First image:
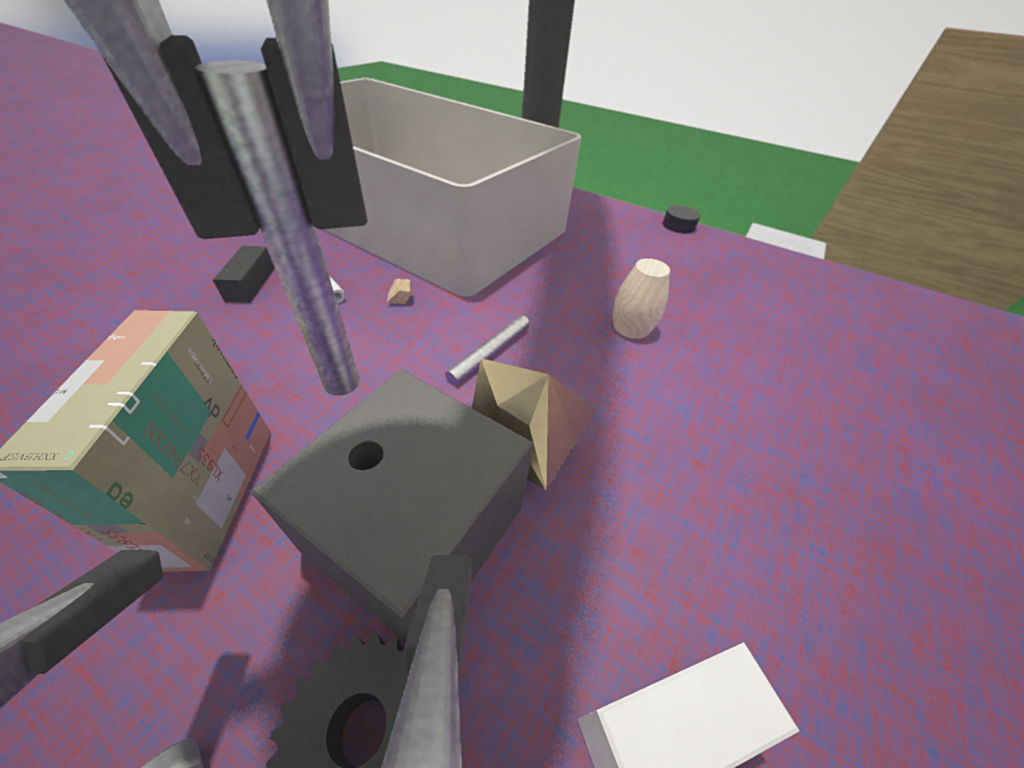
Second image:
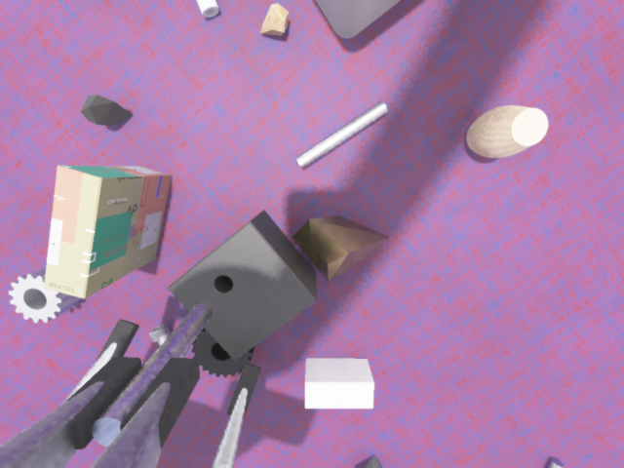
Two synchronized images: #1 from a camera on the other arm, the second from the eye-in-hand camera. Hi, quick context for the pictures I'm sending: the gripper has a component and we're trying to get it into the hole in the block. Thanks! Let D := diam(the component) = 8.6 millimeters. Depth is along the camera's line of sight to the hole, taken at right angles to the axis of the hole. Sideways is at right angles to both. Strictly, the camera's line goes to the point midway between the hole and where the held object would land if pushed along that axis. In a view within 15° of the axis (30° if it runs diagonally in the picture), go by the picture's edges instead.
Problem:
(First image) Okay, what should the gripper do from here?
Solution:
It's lined up and straight, so slide it straight in.
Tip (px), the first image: (342, 382)
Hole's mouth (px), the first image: (365, 454)
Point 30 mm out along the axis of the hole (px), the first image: (342, 387)
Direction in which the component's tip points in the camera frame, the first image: [-0.06, 0.68, 0.73]
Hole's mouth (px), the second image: (223, 284)
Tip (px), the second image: (203, 311)
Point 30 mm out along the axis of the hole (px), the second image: (203, 309)
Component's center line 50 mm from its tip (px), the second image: (138, 395)
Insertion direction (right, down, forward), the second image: [0.01, -0.21, 0.98]
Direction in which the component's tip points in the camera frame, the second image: [0.00, -0.21, 0.98]
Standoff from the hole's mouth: 32 mm
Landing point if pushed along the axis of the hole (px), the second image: (224, 284)
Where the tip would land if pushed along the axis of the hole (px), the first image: (367, 454)
